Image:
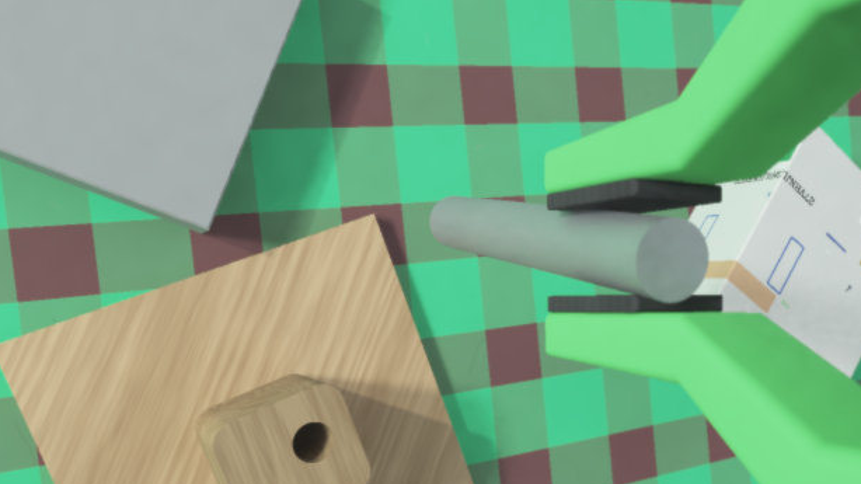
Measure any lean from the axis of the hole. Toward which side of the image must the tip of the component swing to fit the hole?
Left
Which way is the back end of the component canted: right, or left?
It's canted left.
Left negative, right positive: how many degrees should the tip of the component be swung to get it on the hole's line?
-3°
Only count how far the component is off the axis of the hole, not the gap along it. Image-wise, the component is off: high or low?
High
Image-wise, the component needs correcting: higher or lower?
Lower
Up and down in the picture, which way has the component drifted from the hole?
Up
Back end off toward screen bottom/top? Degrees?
Toward screen bottom, 7°
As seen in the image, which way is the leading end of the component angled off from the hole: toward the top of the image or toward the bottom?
top
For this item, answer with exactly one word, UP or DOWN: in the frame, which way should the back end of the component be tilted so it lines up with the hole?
UP
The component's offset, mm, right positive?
8.9 mm
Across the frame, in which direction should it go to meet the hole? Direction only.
left
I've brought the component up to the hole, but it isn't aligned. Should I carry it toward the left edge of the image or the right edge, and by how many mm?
The left edge, 8.9 mm
